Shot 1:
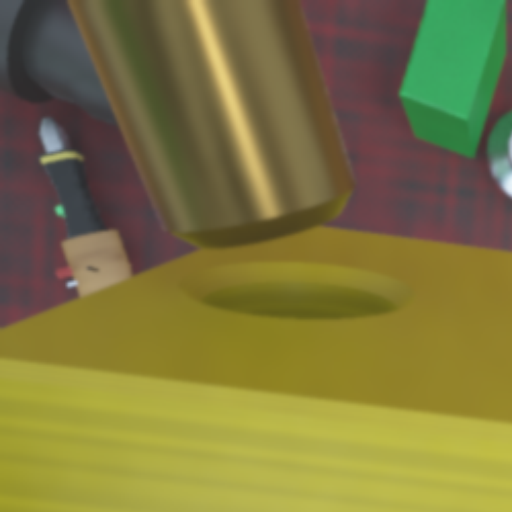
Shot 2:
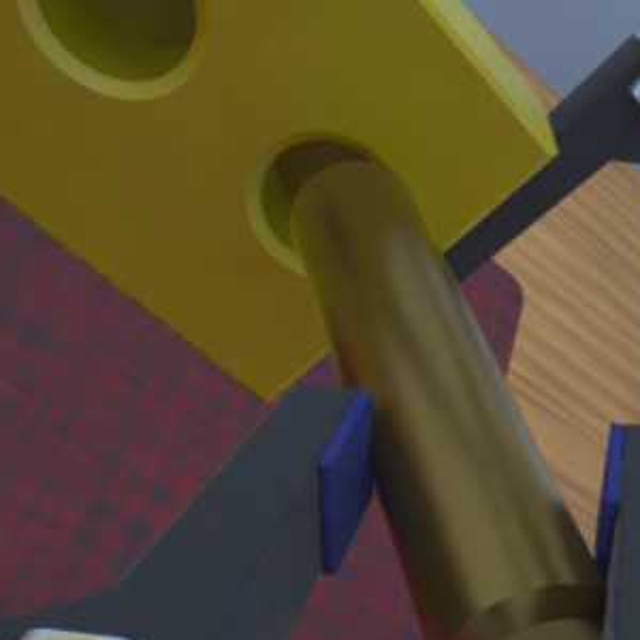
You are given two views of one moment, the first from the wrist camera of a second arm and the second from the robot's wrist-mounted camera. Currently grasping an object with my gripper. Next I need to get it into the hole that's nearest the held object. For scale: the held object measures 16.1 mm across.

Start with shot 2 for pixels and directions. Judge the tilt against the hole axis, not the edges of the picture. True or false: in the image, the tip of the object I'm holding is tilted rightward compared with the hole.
False

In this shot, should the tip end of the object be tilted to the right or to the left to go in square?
It should be tilted to the right.

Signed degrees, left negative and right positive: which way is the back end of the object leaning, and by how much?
+16.2°

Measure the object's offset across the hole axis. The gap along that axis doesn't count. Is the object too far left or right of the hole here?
right

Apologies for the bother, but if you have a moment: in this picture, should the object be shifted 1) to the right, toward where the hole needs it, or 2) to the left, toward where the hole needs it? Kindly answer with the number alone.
2

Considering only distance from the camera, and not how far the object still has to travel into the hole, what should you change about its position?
Move it farther from the camera

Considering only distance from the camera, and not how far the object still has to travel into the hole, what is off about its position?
It is too close to the camera

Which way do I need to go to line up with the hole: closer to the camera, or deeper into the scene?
Deeper into the scene.

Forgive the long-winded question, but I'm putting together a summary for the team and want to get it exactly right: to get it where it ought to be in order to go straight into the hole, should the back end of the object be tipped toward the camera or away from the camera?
Toward

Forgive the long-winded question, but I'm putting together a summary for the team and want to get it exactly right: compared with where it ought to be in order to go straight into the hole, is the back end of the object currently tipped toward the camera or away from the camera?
Away

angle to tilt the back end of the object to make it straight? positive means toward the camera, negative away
+5.0°
